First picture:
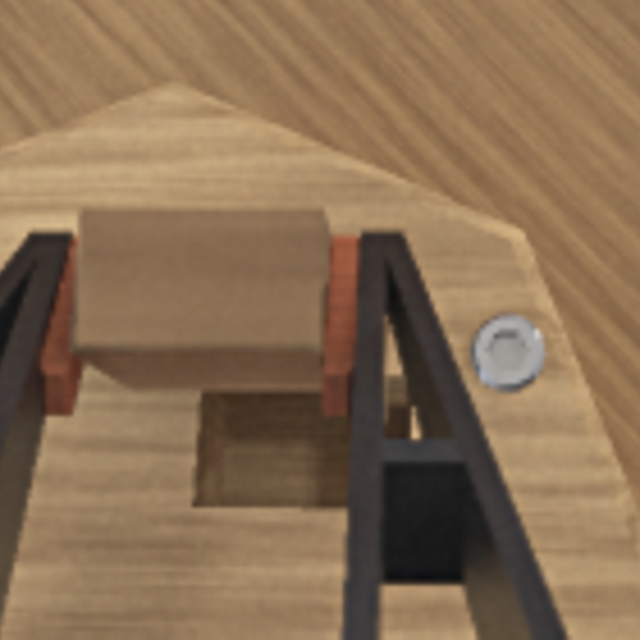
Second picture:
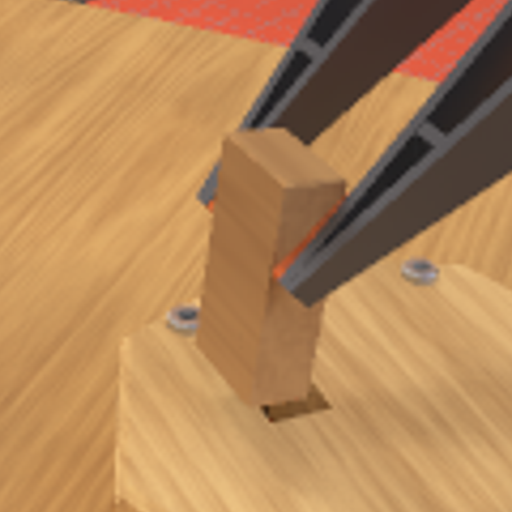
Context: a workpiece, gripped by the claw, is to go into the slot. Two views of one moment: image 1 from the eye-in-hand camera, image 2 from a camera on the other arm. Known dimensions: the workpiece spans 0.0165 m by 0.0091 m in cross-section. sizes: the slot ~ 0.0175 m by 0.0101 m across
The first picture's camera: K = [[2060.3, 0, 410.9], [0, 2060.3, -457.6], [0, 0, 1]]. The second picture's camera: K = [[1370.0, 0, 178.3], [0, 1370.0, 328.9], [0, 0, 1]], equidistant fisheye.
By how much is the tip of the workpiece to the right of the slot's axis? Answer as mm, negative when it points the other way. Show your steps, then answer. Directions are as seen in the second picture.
Bottom at (249, 372), slot at (274, 379)
Gap along the axis ≈ 6.9 mm
Pushed straight in, it lands at (245, 410)
Its miss has a component of 25.8 px to the left
Scale that way ≈ 6.95 px/mm
Offset = 25.8 / 6.95 = 3.7 mm
Final answer: -3.7

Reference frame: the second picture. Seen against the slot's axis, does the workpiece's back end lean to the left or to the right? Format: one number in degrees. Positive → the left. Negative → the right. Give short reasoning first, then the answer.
Bottom at (249, 372)
30 mm back along its center line: (281, 176)
If it were straight, that would be at (270, 185)
The difference has a component of 9.5 px to the right
At about 7.87 px/mm, that's 9.5 / 7.87 = 1.2 mm
Its back end leans asin(1.2 / 30) = 2° that way, so its bottom points to the left
Final answer: -2

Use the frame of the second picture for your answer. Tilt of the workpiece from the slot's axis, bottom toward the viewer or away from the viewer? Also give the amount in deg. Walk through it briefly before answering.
If it were straight, the workpiece would be seen about 52° from end-on
It's seen about 58° from end-on
Its back end leans 58 - 52 = 6° away from the viewer, so its bottom points toward the viewer
Final answer: toward, 6 degrees

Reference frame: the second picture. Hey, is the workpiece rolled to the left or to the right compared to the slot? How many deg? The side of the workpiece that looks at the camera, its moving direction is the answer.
right, 1 degree

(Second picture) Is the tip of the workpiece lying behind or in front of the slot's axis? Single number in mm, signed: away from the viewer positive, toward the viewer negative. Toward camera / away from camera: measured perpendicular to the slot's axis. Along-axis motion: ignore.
-8.1

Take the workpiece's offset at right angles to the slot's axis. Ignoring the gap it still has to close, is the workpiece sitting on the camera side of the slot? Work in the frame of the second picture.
Yes
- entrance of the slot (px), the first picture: (303, 440)
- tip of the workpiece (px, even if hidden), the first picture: (236, 329)
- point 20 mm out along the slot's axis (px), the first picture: (274, 400)
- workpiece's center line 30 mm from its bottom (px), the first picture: (202, 284)
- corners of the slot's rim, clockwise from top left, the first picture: (201, 373), (412, 375), (409, 510), (192, 507)
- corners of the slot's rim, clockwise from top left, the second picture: (218, 351), (278, 338), (333, 408), (270, 423)
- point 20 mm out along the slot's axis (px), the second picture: (289, 265)
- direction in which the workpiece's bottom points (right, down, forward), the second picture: [-0.11, 0.85, 0.51]
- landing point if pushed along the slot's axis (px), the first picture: (247, 345)
